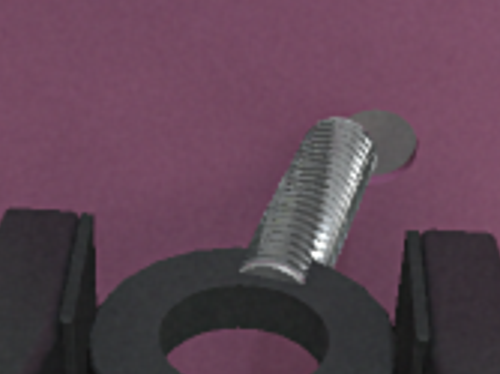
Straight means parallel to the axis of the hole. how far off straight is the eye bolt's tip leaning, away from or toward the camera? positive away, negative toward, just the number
+2°
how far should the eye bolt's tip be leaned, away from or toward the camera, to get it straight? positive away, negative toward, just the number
-2°
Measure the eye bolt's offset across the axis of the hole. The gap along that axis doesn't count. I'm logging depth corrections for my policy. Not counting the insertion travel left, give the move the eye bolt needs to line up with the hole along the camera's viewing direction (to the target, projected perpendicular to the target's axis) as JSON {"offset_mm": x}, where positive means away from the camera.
{"offset_mm": 1.4}
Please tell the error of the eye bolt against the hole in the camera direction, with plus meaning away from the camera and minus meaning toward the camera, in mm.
-1.4 mm
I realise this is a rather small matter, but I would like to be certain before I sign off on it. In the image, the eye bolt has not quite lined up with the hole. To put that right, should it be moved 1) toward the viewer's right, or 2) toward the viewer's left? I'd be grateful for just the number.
1
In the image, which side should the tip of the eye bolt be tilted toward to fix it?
Left
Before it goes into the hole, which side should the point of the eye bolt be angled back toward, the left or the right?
It should be angled back toward the left.
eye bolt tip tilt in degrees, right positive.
14
